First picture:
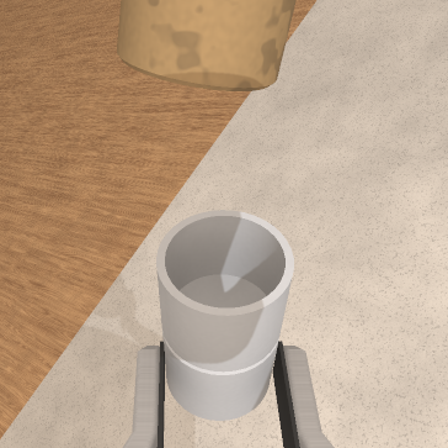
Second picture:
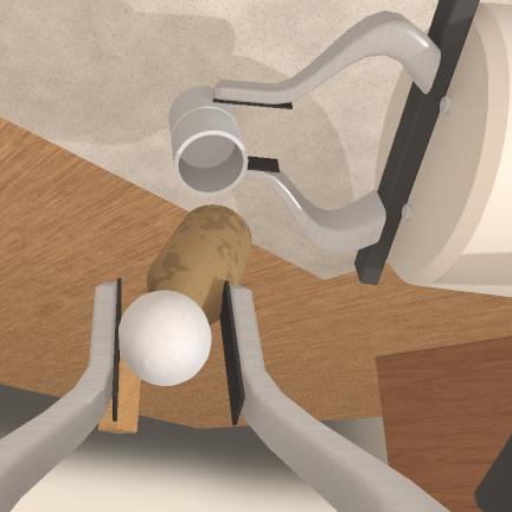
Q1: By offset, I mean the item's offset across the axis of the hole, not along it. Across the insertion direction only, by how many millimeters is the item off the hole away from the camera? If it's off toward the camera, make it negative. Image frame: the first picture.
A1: +1 mm
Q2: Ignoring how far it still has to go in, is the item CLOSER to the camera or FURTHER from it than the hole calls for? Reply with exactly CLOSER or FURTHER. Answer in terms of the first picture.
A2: FURTHER
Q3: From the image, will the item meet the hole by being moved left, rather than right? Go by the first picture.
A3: No
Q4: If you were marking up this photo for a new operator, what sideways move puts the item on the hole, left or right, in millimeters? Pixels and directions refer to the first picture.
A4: Right, 4 mm
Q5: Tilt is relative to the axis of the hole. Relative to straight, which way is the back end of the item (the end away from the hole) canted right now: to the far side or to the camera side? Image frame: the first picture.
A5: Far side
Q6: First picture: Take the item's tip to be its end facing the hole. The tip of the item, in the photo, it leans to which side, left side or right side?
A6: left
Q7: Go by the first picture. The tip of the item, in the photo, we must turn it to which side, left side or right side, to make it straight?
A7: right
